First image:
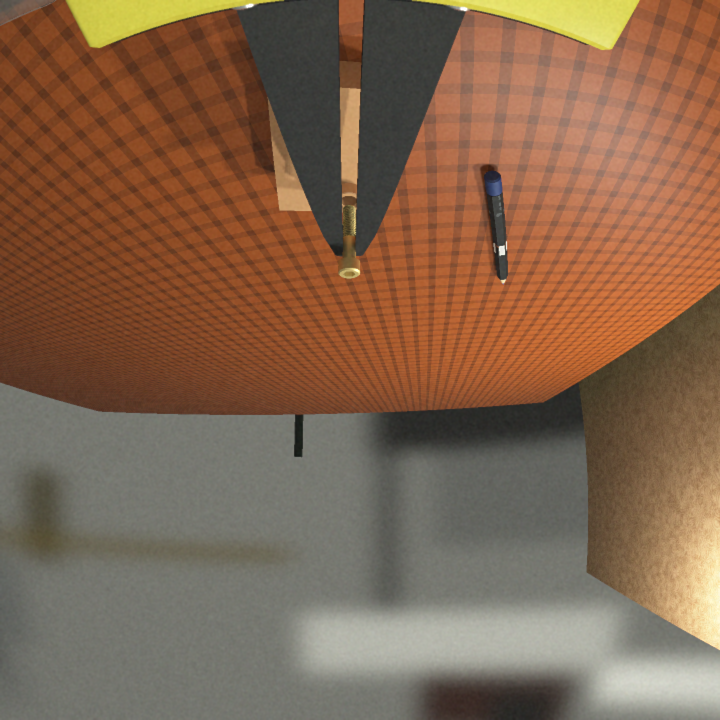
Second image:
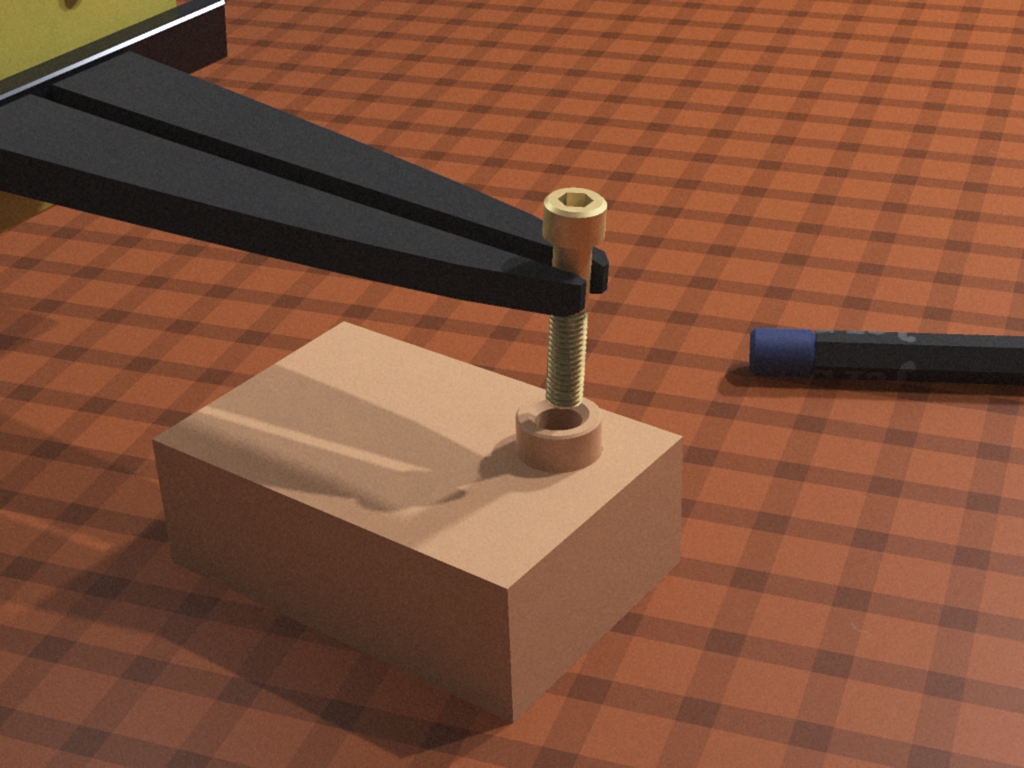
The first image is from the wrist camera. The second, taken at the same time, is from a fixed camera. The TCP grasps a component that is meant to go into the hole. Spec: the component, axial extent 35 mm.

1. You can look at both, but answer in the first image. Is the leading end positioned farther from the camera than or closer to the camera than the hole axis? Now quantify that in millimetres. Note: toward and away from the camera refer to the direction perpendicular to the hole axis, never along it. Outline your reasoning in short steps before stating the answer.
The first image: leading end at (349, 208), hole at (348, 202)
The second image: leading end at (563, 400), hole at (558, 414)
Let g be the gap along the axis, d the offset away from the first image's camera, and s the offset to the right in the first image
s ≈ 0.3 mm
In the first image it looks 2.5 mm out along the axis: 0.74 g + 0.68 d = 2.5
In the second image it looks 2.2 mm out along the axis: 0.85 g - 0.27 d + 0.45 s = 2.2
Solving: g = 2.7 mm, d = 0.8 mm
Answer: Farther, 0.8 mm

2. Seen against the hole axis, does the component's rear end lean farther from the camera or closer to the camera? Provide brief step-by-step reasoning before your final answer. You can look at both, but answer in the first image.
Leading end at (349, 208)
30 mm back along its center line: (349, 263)
If it were straight, that would be at (348, 261)
The difference has a component of 2.8 px farther from the camera
At about 1.27 px/mm, that's 2.8 / 1.27 = 2.2 mm
Its rear end leans asin(2.2 / 30) = 4° that way, so its leading end points closer to the camera
Answer: Farther

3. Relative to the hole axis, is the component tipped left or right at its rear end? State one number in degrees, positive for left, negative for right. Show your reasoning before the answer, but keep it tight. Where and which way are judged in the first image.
Leading end at (349, 208)
30 mm back along its center line: (349, 263)
If it were straight, that would be at (348, 261)
The difference has a component of 0.5 px right
At about 2.37 px/mm, that's 0.5 / 2.37 = 0.2 mm
Its rear end leans asin(0.2 / 30) = 0° that way
Answer: 0

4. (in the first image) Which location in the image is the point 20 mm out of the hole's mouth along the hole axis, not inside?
(348, 236)

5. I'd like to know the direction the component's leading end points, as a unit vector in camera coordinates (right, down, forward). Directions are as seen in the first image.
[-0.01, -0.97, 0.22]

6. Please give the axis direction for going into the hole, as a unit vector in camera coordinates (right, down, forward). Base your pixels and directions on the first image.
[-0.01, -0.96, 0.29]

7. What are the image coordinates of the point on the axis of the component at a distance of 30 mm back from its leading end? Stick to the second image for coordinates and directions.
(573, 230)

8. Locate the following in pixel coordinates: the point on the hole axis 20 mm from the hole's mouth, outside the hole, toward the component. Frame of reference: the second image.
(556, 302)

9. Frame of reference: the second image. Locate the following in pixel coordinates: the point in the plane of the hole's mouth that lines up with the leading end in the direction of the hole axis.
(564, 414)

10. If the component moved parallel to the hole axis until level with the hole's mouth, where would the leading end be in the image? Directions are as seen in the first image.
(349, 204)
